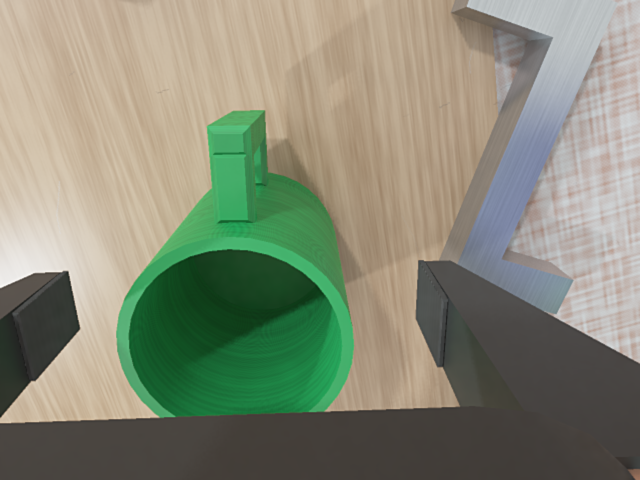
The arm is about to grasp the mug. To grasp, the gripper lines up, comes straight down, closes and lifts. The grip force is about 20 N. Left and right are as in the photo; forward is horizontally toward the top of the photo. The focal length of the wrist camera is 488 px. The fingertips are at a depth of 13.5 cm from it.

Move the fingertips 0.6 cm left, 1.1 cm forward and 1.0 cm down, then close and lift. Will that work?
No
